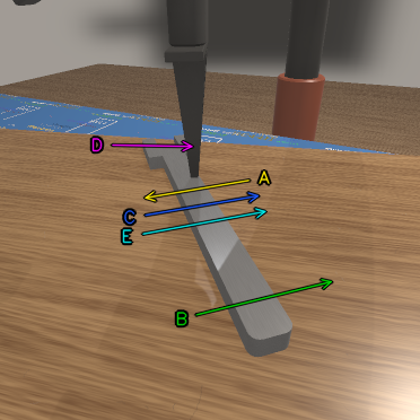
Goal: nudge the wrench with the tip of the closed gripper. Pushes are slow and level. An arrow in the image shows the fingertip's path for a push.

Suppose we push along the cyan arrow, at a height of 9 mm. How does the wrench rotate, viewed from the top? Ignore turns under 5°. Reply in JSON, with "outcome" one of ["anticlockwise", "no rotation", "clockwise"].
{"outcome": "anticlockwise"}
